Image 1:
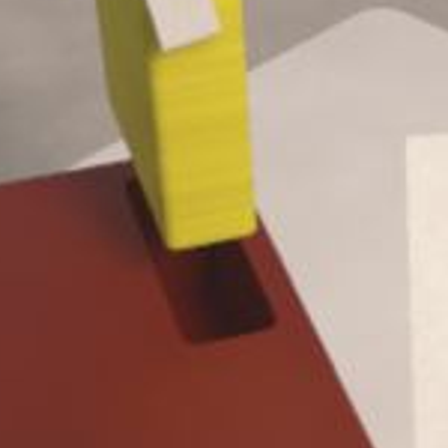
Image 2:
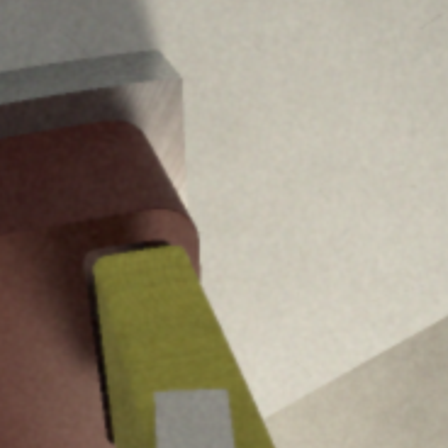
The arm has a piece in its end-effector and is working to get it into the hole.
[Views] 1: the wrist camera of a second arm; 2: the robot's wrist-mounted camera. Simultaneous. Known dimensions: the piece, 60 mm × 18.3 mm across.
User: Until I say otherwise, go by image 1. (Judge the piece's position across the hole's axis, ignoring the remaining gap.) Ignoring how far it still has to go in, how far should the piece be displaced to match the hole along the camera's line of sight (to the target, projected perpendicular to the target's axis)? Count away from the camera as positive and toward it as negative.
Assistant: -9.0 mm
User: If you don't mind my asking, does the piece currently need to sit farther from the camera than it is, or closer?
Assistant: closer
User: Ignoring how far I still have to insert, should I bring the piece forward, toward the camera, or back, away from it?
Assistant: I should bring it forward.
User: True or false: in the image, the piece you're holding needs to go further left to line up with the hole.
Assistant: False
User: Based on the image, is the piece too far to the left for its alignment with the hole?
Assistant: Yes
